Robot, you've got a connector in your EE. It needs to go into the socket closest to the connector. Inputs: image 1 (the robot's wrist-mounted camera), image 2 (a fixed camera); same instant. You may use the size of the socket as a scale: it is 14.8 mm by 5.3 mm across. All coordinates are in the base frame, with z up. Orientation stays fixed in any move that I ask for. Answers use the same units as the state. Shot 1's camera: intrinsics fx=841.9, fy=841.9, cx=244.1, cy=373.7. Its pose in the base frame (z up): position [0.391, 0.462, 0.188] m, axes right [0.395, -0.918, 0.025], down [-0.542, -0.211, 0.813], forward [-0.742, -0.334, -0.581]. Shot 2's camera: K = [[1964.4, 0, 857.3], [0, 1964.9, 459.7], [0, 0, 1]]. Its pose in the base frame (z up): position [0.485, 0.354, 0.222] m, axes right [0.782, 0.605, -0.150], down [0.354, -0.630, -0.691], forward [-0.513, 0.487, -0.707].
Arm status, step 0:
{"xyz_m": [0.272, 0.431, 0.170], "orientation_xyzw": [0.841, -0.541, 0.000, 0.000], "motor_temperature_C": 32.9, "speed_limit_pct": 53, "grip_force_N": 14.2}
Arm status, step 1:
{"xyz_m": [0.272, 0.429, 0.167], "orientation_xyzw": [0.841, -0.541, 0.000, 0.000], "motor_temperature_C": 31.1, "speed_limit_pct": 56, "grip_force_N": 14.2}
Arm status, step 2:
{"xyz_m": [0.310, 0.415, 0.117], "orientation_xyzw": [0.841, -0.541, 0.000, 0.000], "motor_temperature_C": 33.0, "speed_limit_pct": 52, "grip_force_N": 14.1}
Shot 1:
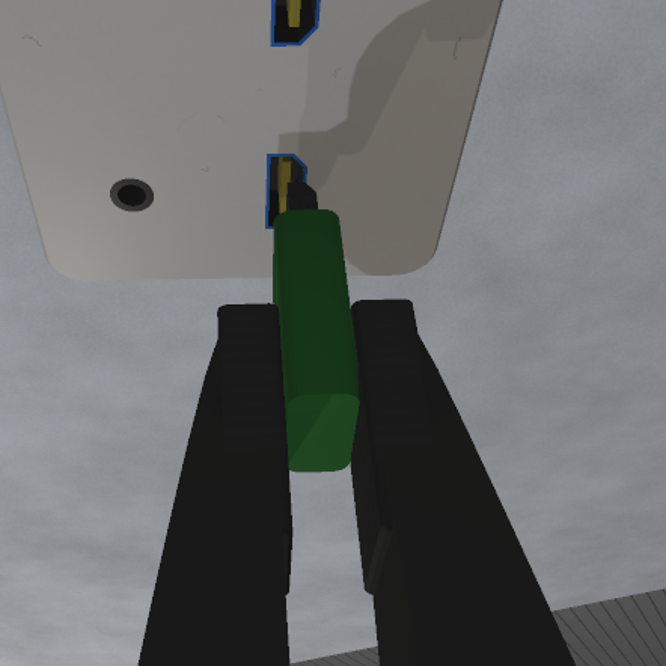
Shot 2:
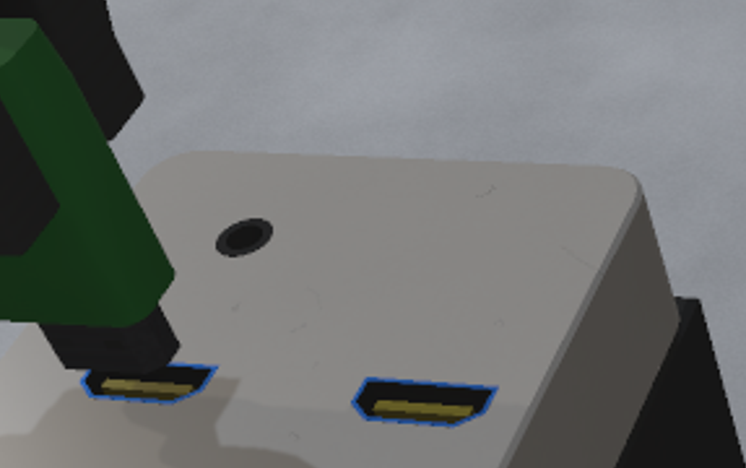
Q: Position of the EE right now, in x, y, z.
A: [0.310, 0.415, 0.117]
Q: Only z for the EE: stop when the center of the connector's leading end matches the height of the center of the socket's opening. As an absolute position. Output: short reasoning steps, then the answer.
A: Now at [0.310, 0.415, 0.117]
Move by [0.000, 0.000, -0.005]
x: 0.310 + 0.000 = 0.310
y: 0.415 + 0.000 = 0.415
z: 0.117 - 0.005 = 0.112
So: [0.310, 0.415, 0.112]
